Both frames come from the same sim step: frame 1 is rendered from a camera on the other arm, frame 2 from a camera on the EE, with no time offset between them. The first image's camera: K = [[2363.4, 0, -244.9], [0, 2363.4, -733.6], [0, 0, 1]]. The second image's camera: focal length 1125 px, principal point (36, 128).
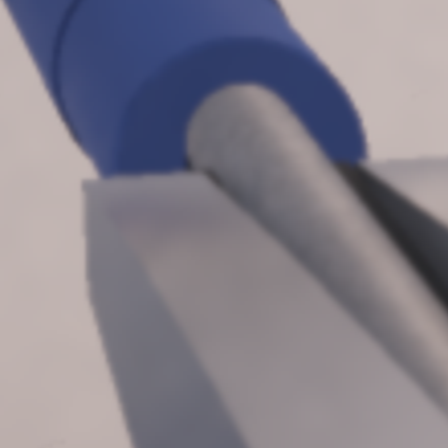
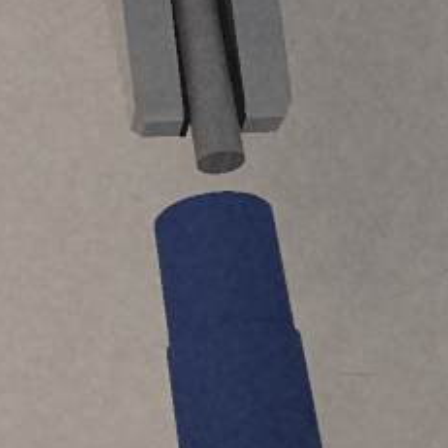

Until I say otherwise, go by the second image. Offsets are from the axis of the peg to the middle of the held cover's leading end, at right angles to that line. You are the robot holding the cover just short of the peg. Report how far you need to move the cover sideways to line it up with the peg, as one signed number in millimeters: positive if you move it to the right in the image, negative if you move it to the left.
+2.1 mm

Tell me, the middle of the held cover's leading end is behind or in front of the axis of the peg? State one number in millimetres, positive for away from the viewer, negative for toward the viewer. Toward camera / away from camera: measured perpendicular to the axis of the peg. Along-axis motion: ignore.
+3.3

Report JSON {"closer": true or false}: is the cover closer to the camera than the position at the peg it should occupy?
{"closer": false}
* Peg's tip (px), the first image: (242, 141)
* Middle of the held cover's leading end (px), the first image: (241, 168)
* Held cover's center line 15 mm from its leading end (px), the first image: (180, 76)
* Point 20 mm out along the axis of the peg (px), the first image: (159, 21)
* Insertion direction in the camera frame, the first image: [0.05, 0.00, -1.00]
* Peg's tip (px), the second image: (220, 162)
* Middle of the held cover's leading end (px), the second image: (212, 217)
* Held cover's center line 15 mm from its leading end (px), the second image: (231, 333)
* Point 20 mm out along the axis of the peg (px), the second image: (247, 316)
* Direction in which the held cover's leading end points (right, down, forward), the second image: [-0.07, -0.86, 0.50]
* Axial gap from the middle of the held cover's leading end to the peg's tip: 5.6 mm
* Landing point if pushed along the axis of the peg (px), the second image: (206, 177)
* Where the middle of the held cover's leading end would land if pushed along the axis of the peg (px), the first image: (268, 208)
